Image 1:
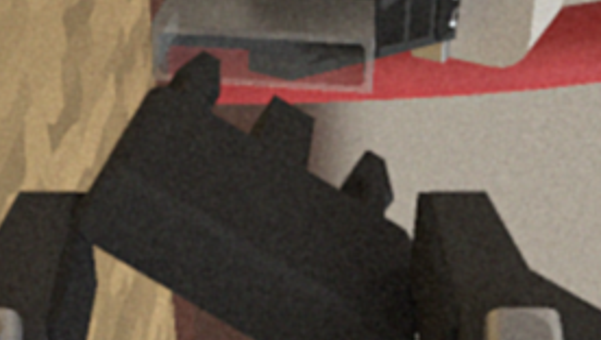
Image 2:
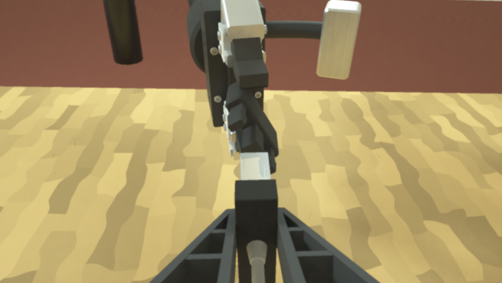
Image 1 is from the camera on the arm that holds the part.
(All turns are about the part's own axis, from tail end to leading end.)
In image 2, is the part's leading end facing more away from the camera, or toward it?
Toward
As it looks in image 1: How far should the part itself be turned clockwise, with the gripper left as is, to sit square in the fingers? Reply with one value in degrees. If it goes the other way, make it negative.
-30
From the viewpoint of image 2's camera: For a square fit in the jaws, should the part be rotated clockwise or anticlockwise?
Clockwise
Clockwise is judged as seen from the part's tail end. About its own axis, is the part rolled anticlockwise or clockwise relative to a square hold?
Clockwise
